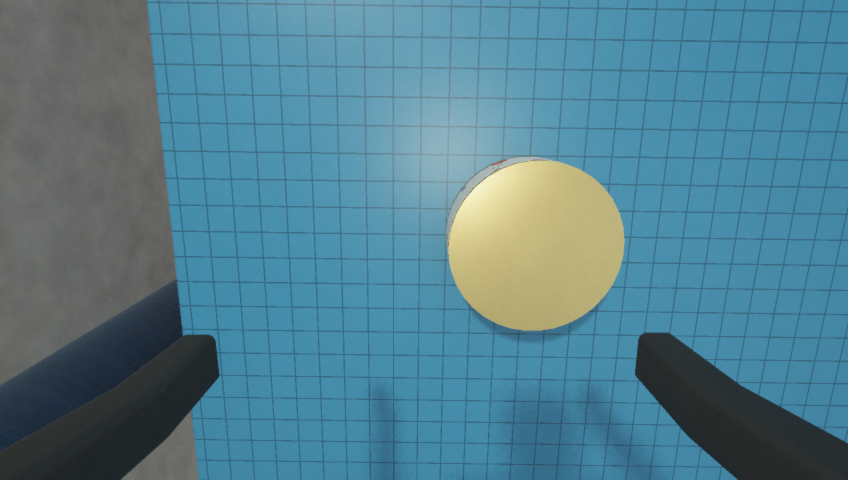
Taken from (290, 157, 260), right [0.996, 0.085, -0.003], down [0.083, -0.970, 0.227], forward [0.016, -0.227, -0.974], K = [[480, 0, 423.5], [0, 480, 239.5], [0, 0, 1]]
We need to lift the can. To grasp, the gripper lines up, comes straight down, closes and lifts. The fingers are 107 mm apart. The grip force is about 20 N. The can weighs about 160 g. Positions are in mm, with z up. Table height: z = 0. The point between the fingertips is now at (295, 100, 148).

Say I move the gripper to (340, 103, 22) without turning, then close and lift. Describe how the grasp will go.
It's held firmly, and lifts cleanly.
